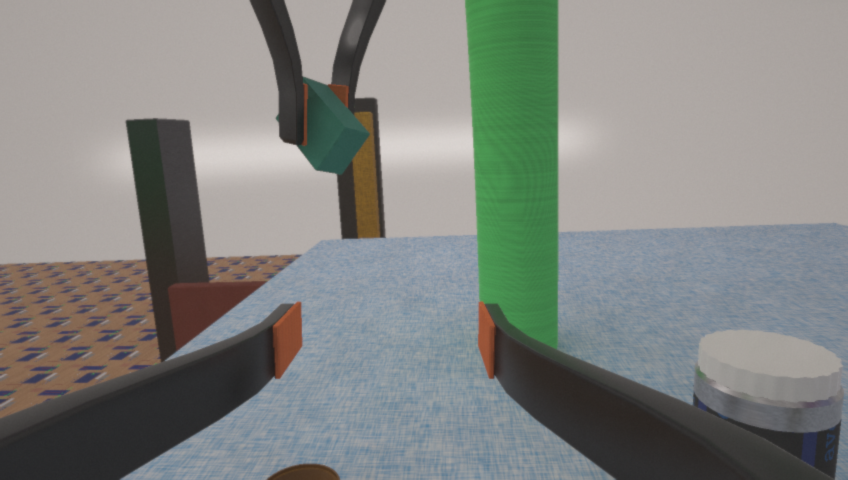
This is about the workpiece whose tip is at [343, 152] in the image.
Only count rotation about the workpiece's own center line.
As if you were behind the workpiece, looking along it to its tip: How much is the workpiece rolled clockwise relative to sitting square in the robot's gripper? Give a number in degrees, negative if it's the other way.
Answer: -15
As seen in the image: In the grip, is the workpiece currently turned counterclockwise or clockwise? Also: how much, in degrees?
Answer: 15° clockwise
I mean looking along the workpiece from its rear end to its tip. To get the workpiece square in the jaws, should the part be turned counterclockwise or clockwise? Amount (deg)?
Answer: 15° clockwise
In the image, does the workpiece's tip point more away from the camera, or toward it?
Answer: toward
